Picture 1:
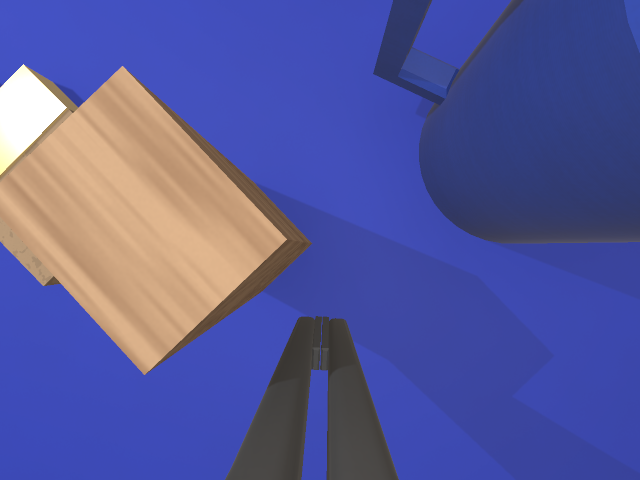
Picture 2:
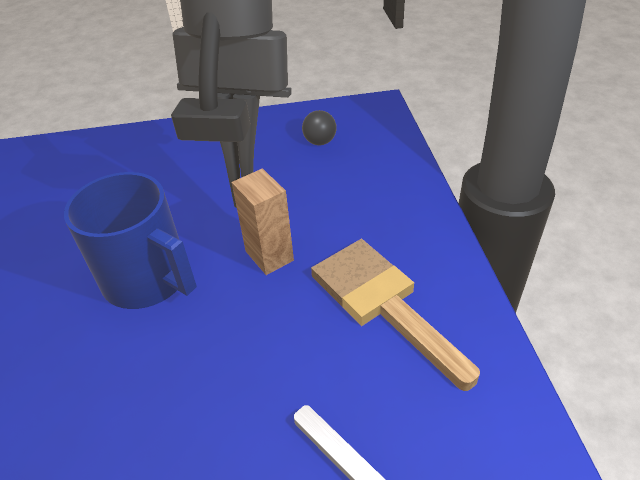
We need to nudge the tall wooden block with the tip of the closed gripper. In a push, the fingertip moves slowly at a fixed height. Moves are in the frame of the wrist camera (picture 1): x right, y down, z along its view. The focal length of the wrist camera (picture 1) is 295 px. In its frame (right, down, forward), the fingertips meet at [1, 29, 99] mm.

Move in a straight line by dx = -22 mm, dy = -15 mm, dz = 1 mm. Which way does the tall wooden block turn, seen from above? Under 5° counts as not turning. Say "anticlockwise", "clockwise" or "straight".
clockwise

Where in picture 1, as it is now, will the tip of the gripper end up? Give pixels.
[255, 281]

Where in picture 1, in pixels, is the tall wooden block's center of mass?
[225, 231]

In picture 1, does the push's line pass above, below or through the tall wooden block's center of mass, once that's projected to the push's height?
Below it
